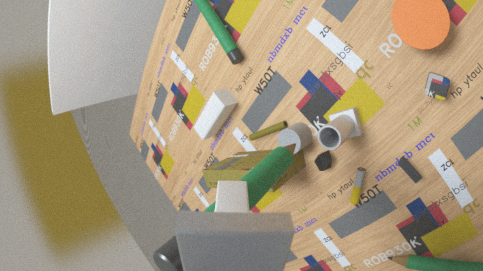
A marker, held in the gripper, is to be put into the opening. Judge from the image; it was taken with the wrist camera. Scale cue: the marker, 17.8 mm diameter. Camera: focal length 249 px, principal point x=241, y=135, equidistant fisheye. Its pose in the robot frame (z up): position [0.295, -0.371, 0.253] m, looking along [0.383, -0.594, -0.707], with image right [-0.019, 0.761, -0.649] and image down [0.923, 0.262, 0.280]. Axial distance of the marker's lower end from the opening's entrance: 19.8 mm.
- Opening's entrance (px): x=328, y=138
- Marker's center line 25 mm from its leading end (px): x=283, y=156
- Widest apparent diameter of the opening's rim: 21 px
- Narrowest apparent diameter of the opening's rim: 18 px
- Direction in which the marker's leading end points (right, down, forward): [0.54, -0.35, 0.77]
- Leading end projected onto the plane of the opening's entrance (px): x=305, y=137
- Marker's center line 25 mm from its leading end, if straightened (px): x=279, y=154

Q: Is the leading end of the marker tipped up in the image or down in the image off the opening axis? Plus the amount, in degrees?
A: Up, 2°

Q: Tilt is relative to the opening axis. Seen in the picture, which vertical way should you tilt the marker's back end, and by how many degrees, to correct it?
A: Up, 2°

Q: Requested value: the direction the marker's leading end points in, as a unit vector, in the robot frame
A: [-0.04, -0.14, -0.99]

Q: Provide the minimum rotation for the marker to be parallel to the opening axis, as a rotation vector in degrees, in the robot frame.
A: [8, -2, 0]

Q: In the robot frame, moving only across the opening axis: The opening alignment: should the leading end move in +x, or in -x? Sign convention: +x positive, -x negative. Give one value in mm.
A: -6.1

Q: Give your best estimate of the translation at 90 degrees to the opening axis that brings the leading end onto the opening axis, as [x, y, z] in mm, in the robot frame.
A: [-6.1, 22.7, 0.0]

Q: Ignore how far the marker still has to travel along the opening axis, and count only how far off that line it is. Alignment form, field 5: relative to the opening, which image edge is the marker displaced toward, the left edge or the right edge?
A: Left edge
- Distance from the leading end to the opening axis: 23.5 mm
